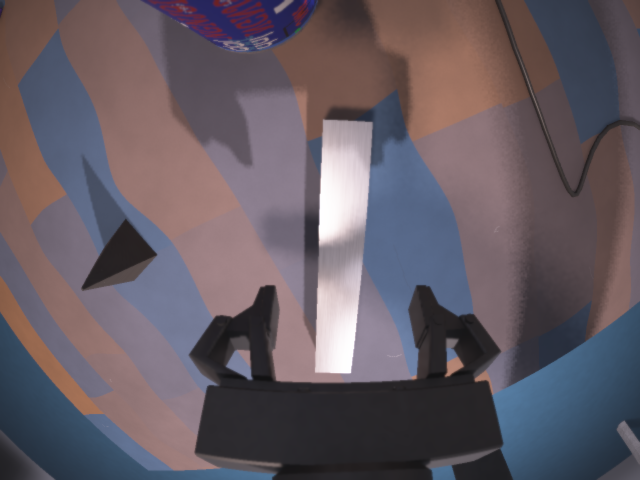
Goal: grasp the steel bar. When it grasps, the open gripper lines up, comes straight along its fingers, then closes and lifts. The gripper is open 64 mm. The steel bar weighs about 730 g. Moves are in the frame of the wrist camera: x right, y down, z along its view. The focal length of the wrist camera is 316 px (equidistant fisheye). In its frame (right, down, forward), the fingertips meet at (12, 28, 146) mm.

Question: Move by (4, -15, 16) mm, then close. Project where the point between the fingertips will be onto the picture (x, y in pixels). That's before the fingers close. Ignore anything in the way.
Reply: (350, 264)

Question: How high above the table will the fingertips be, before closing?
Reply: 34 mm

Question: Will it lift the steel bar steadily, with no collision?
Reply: No

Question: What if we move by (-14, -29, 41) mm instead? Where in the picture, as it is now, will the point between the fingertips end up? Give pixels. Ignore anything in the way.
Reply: (316, 236)

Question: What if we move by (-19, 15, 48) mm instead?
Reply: (308, 308)
